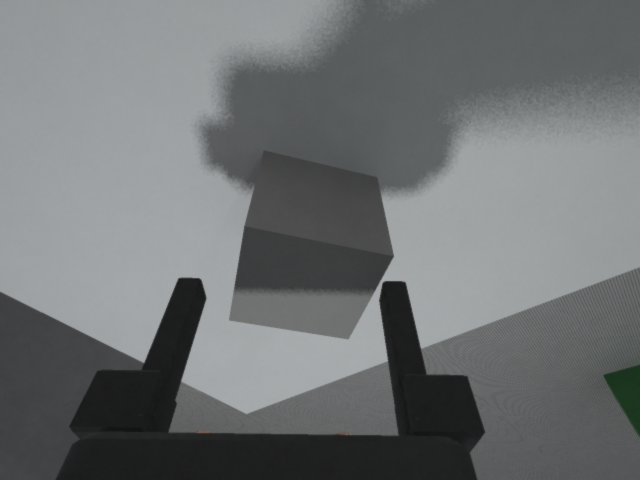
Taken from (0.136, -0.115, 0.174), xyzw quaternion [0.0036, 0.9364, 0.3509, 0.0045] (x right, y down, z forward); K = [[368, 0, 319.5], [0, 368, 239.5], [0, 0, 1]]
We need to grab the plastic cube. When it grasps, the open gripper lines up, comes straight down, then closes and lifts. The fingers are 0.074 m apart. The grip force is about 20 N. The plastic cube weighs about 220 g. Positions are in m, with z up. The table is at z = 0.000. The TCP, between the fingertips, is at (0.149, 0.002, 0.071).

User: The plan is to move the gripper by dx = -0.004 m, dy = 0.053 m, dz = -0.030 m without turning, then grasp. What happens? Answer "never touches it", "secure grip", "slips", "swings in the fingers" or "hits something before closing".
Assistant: slips
